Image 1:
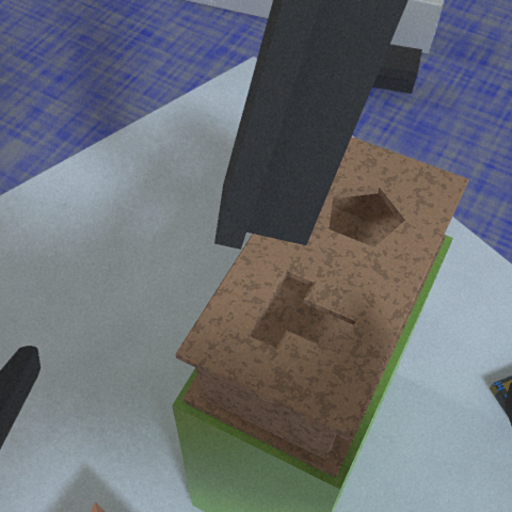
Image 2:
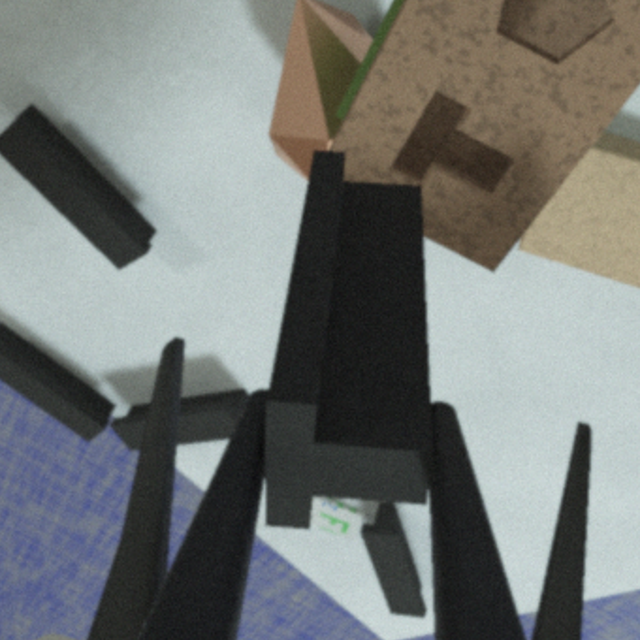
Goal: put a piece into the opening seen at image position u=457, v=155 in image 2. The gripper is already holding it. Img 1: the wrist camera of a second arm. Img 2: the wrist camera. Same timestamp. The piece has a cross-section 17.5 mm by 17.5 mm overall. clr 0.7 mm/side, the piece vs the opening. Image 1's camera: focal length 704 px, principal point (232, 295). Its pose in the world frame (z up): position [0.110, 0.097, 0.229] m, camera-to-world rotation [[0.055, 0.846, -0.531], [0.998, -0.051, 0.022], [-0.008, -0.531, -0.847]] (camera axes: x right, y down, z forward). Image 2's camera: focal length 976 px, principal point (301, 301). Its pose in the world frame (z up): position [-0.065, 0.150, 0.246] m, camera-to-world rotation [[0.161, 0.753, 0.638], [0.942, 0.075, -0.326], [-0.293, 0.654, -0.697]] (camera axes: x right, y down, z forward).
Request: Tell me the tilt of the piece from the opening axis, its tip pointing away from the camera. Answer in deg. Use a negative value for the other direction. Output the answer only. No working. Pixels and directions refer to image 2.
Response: 14
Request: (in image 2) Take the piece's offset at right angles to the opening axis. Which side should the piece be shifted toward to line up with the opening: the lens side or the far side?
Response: the far side
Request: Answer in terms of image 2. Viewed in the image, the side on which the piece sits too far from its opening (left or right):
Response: Left
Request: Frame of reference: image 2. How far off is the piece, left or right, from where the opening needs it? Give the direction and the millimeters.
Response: 12.0 mm left
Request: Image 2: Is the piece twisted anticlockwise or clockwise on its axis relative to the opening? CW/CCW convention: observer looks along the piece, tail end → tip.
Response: Anticlockwise
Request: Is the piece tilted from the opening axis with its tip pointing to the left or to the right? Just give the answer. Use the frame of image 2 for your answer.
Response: Left
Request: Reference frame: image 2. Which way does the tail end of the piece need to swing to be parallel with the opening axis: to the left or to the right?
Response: Left
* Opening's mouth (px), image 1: (308, 318)
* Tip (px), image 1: (263, 222)
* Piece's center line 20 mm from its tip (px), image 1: (291, 138)
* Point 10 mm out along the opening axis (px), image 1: (312, 293)
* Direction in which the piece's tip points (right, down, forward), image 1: [-0.22, 0.66, 0.72]
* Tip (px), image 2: (365, 203)
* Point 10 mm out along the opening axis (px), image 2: (447, 186)
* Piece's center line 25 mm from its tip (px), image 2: (360, 280)
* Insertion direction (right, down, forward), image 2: [0.29, -0.65, 0.70]
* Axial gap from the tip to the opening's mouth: 0.0255 m
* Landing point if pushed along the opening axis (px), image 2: (400, 120)
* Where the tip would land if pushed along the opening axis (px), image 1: (259, 293)
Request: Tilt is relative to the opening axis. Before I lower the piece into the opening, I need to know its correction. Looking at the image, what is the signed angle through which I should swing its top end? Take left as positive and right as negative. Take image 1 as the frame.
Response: 12°
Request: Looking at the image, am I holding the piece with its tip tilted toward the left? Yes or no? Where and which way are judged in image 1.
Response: Yes
